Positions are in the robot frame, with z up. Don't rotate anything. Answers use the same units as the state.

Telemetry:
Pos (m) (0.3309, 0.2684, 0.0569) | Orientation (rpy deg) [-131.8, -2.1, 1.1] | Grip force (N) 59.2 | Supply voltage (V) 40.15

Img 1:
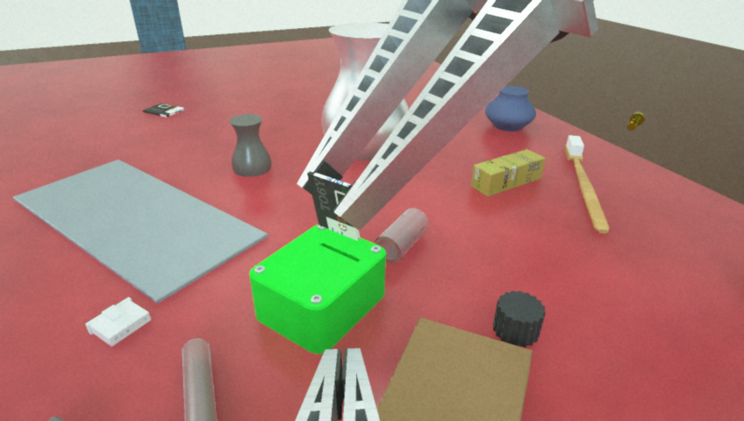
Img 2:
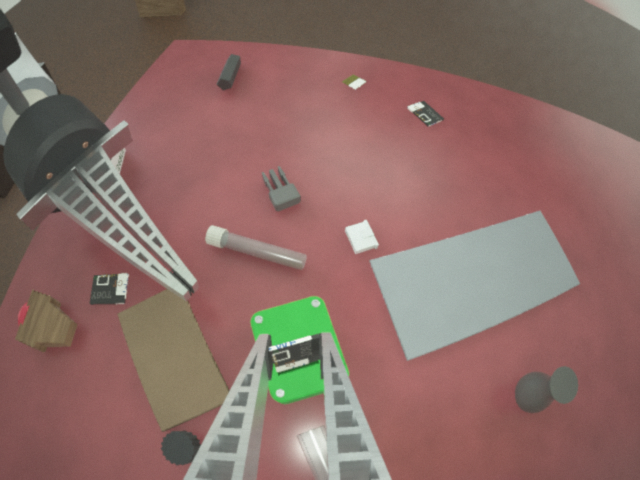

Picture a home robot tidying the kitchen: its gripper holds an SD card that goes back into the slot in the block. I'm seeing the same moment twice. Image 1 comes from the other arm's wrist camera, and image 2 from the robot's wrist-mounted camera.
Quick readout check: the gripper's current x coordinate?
0.3309 m
